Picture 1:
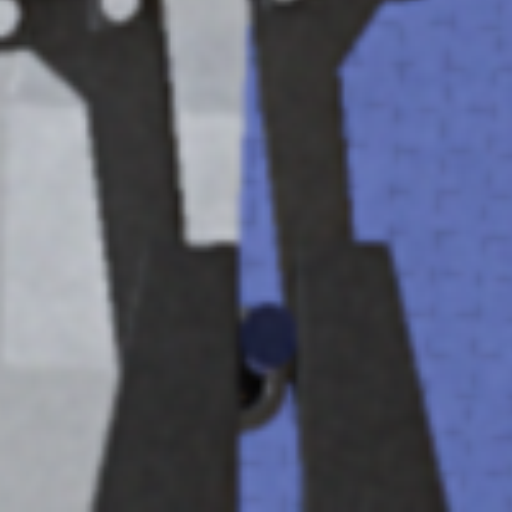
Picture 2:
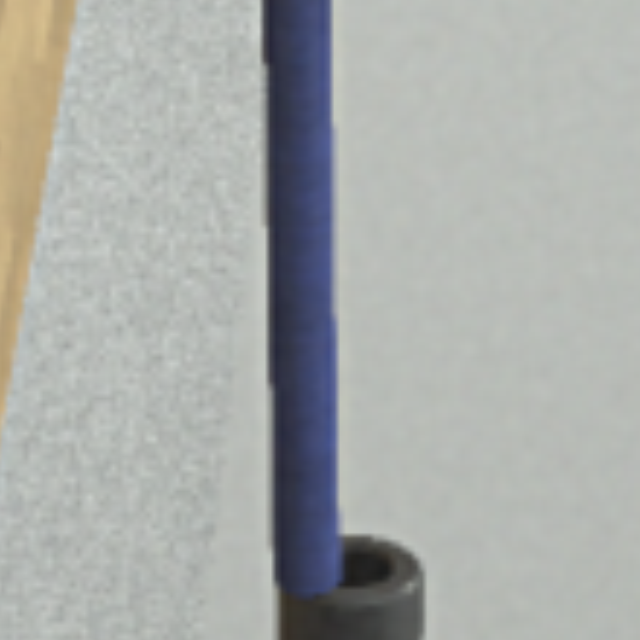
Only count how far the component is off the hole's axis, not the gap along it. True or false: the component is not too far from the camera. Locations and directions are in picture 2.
True
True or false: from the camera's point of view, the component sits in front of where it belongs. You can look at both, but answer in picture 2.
True
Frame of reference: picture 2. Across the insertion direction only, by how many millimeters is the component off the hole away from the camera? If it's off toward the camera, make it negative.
-2.5 mm
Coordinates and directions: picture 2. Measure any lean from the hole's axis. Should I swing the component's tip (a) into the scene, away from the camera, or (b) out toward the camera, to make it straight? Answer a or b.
b
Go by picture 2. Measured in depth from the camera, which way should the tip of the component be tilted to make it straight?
Toward the camera
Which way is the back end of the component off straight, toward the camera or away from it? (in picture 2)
Toward the camera, by 5°.
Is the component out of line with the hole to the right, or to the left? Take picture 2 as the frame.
left
